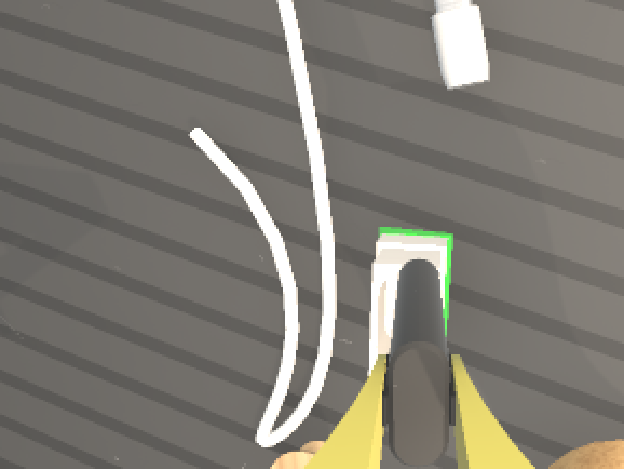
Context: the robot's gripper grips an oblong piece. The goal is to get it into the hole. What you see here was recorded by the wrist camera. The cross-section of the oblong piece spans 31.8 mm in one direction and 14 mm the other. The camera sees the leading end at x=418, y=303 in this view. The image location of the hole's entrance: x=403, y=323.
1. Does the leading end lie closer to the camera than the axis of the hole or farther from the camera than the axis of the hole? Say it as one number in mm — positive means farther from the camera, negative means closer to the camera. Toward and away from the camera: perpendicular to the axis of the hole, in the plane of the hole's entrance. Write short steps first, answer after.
Leading end at x=418, y=303, hole at x=403, y=323
Gap along the axis ≈ 2.5 mm
Pushed straight in, it lands at x=419, y=301
Its miss has a component of 25.2 px closer to the camera
Scale that way ≈ 2.79 px/mm
Offset = 25.2 / 2.79 = 9.0 mm
Answer: -9.0

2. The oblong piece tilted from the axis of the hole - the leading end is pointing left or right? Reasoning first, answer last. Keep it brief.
Leading end at x=418, y=303
50 mm back along its center line: x=418, y=365
If it were straight, that would be at x=408, y=357
The difference has a component of 12.5 px right
At about 3.81 px/mm, that's 12.5 / 3.81 = 3.3 mm
Its rear end leans asin(3.3 / 50) = 4° that way, so its leading end points left
Answer: Left
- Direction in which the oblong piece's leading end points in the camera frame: [-0.03, -0.24, 0.97]
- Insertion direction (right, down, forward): [0.03, -0.20, 0.98]
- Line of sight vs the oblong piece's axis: 19 deg
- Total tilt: 4 deg
